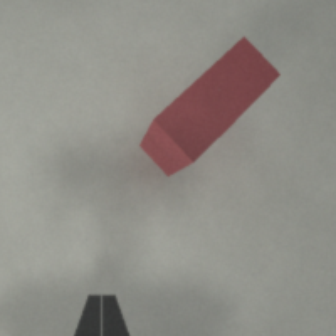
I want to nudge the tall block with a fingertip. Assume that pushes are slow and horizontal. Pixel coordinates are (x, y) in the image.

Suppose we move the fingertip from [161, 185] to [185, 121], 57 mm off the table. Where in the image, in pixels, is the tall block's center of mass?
[203, 113]

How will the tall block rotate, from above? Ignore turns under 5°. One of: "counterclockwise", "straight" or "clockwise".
clockwise
